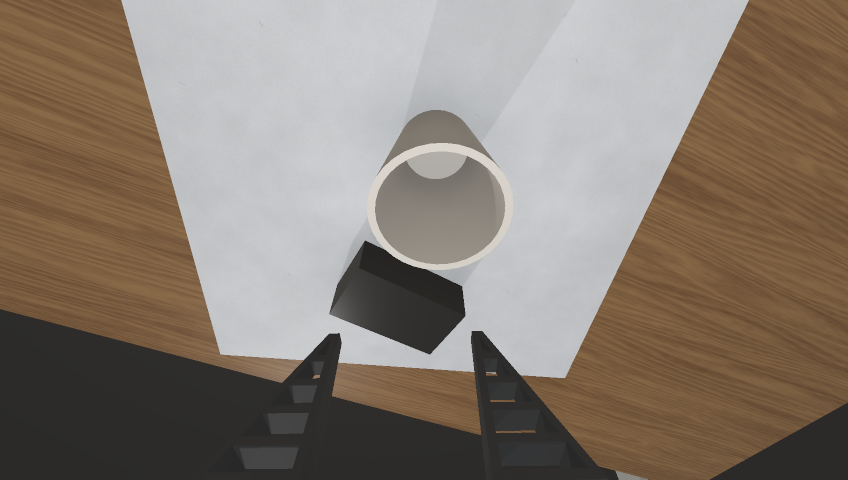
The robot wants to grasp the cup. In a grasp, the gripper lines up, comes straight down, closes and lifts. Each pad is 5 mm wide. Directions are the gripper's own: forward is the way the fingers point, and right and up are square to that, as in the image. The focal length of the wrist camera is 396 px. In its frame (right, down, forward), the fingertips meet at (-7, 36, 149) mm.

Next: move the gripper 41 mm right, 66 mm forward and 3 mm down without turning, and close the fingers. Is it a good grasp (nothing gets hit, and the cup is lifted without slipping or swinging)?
No
